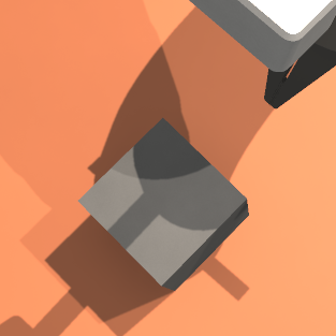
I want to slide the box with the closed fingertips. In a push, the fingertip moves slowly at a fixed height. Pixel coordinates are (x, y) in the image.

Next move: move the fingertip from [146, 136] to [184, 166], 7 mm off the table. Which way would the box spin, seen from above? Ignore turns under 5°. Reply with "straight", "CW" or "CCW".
CW
